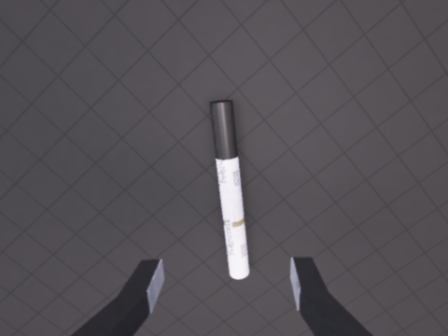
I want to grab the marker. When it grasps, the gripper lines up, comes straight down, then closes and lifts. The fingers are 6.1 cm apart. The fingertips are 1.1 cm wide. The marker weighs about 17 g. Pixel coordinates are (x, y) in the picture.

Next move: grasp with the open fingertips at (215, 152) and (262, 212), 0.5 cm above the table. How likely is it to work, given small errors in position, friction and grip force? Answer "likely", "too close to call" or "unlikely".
too close to call
